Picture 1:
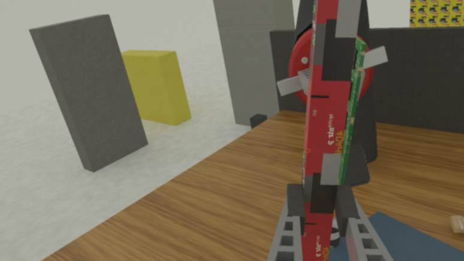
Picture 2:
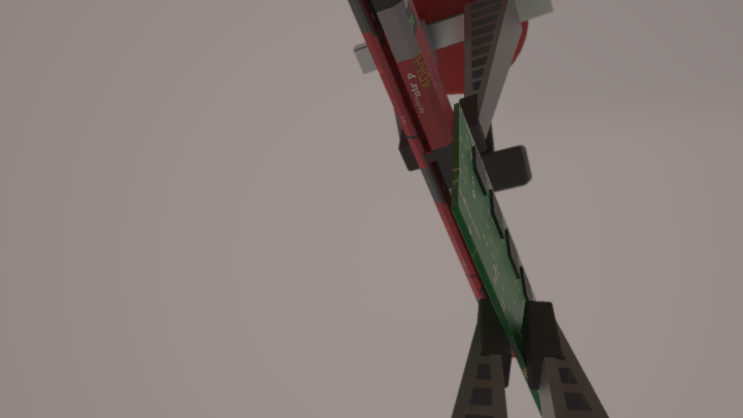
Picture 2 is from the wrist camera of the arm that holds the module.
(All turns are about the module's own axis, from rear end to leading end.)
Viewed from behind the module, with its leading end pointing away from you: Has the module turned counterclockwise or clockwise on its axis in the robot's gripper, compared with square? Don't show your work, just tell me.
Counterclockwise
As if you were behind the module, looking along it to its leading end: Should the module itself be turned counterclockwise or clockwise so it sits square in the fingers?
Clockwise
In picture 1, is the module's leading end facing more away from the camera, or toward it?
Toward
